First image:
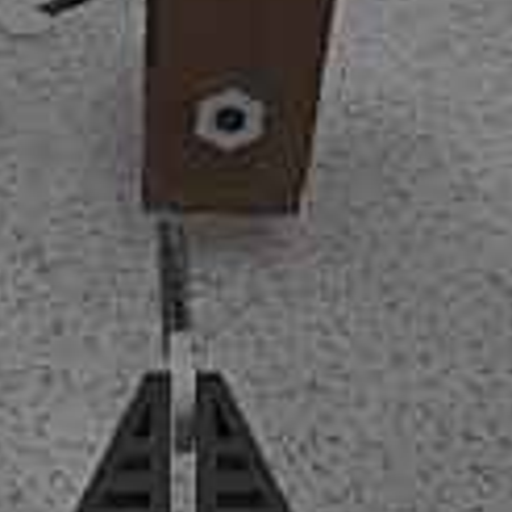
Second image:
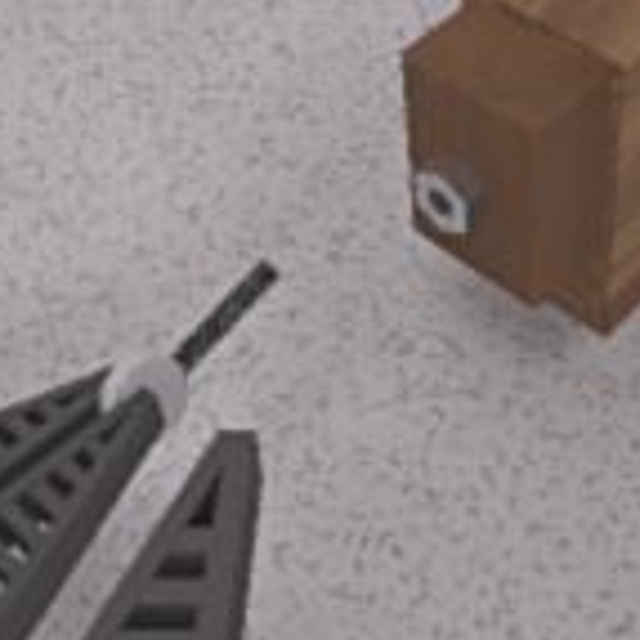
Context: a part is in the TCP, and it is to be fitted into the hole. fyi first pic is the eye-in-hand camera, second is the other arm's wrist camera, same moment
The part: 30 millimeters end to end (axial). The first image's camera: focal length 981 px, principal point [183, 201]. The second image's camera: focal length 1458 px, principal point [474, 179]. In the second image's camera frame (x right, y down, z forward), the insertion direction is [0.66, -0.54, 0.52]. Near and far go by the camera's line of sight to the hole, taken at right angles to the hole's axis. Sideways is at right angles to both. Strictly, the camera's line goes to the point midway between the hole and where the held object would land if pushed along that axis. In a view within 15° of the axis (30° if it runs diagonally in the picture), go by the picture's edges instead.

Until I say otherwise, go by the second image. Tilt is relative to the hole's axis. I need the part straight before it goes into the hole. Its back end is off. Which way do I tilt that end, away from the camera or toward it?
Toward the camera.
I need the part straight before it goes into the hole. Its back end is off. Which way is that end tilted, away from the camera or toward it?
Away from the camera.
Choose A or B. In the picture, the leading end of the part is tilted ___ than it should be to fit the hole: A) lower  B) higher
B
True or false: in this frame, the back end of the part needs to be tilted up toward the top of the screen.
True
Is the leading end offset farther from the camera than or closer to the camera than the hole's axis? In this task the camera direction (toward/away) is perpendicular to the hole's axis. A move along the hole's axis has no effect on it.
Farther
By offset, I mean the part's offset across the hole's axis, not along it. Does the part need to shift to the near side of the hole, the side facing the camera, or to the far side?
near
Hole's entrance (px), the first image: [229, 120]
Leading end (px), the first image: [171, 226]
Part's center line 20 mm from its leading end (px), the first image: [179, 359]
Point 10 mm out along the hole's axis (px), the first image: [232, 161]
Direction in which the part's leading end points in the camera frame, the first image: [-0.06, -0.77, 0.64]
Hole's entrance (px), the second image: [440, 203]
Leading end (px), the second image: [270, 268]
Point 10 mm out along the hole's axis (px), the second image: [392, 242]
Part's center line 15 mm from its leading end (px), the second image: [196, 346]
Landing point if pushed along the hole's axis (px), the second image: [396, 170]
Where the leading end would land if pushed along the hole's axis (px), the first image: [172, 112]
